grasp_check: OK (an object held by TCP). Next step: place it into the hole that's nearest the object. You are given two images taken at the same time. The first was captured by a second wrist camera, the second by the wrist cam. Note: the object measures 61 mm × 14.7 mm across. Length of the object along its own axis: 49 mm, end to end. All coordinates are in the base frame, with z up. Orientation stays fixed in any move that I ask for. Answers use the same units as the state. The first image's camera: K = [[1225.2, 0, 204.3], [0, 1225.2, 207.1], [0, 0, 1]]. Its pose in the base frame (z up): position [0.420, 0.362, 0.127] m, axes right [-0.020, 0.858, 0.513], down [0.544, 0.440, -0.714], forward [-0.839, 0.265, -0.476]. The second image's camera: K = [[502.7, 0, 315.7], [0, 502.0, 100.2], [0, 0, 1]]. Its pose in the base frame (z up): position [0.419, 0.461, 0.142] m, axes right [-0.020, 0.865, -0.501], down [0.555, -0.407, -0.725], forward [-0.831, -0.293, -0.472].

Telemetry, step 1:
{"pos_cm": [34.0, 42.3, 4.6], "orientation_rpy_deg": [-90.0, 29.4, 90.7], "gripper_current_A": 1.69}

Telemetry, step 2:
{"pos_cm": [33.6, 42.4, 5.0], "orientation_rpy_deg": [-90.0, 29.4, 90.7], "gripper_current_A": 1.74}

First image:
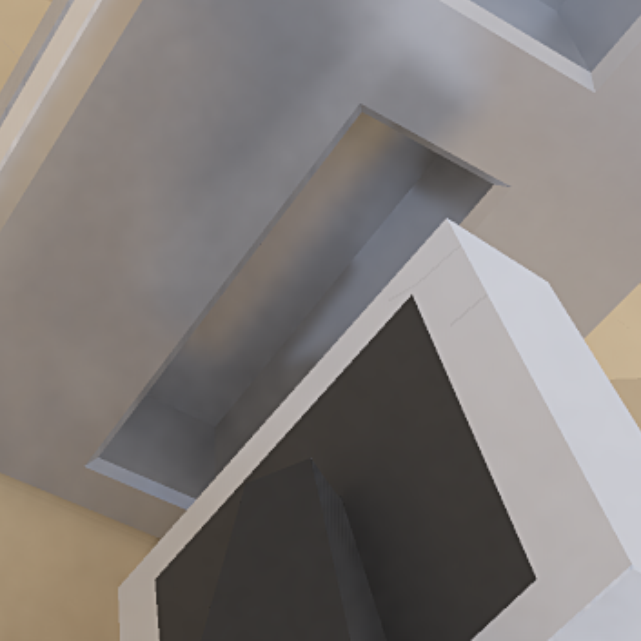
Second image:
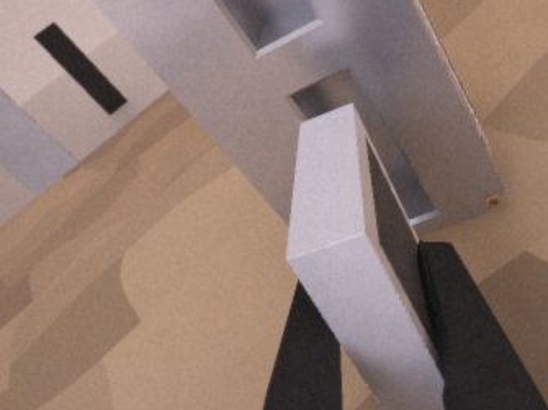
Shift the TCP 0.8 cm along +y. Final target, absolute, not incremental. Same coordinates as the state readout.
[33.6, 43.2, 5.0]
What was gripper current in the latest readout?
1.74 A
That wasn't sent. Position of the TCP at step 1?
[34.0, 42.3, 4.6]
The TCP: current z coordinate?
5.0 cm
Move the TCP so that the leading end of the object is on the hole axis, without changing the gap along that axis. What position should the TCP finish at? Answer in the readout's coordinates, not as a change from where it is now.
[33.6, 42.3, 4.5]
